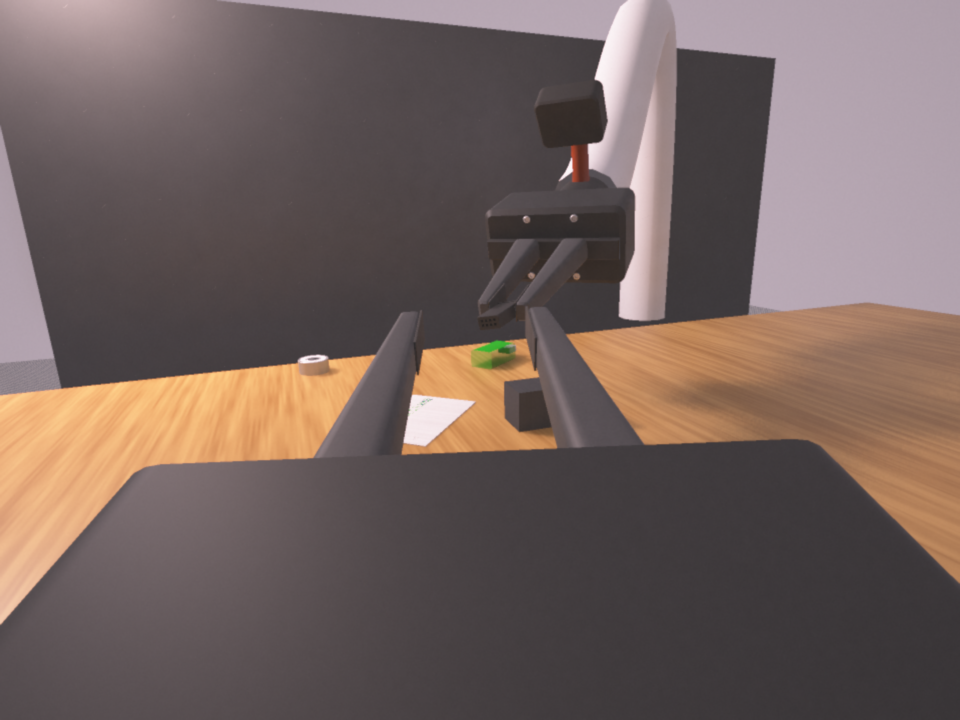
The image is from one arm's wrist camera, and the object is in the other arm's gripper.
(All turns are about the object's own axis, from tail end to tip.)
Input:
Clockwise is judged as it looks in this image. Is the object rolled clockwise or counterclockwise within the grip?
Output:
counterclockwise
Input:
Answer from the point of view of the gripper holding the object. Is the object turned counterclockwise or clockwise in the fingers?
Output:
clockwise
